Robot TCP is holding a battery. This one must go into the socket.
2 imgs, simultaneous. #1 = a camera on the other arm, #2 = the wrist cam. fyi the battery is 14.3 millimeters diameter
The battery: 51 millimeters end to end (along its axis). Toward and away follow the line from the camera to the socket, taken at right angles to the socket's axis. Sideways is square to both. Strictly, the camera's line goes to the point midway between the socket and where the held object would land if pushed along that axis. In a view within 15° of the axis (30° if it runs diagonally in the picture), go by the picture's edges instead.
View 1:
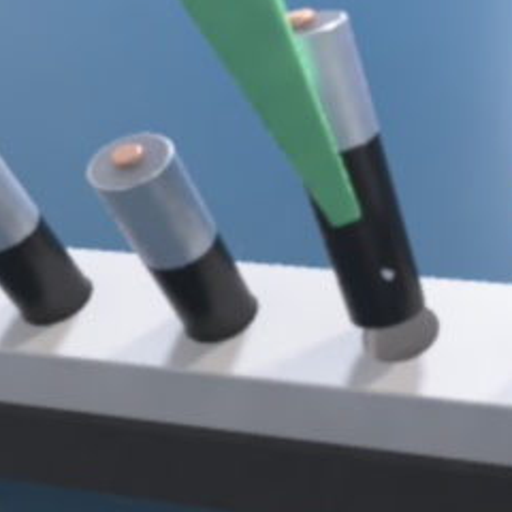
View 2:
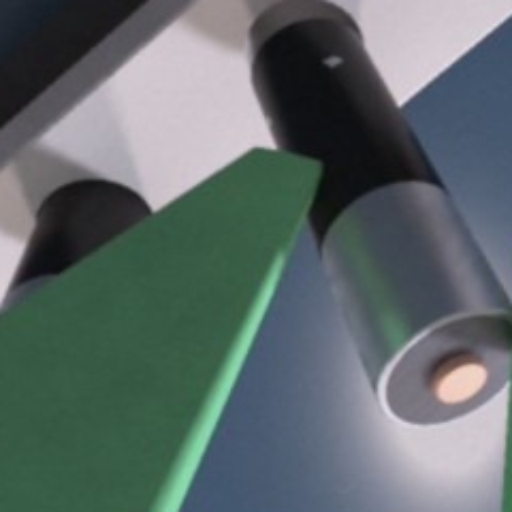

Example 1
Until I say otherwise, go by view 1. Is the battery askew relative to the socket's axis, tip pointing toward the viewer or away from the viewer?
toward
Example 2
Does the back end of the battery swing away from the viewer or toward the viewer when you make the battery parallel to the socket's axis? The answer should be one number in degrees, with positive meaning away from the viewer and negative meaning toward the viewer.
-17
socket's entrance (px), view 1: [400, 332]
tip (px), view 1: [388, 310]
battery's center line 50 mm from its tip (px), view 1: [299, 23]
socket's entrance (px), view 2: [305, 50]
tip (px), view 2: [308, 66]
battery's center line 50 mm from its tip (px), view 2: [456, 372]
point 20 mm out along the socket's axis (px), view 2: [301, 128]
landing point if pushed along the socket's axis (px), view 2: [309, 46]
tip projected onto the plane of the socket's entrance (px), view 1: [396, 332]
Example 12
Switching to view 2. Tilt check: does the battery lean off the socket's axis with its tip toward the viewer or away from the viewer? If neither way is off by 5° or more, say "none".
toward
